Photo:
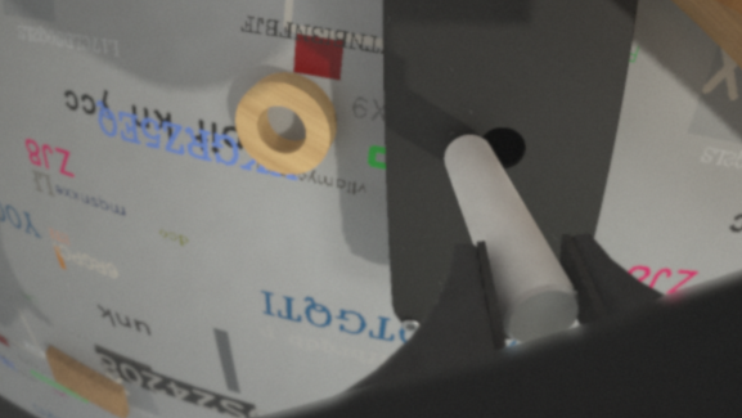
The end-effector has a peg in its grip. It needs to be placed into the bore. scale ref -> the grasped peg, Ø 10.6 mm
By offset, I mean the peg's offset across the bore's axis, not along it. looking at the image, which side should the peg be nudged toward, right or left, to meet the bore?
right
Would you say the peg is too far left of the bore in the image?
Yes
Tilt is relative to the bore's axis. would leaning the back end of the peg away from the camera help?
yes
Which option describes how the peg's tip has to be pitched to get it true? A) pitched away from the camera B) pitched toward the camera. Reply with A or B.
B
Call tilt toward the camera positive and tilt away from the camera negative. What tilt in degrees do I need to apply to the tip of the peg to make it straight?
+5°
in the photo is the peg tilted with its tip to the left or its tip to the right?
left
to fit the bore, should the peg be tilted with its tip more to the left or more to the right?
right
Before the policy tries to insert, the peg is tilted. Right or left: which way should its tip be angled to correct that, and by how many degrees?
Right, 12 degrees
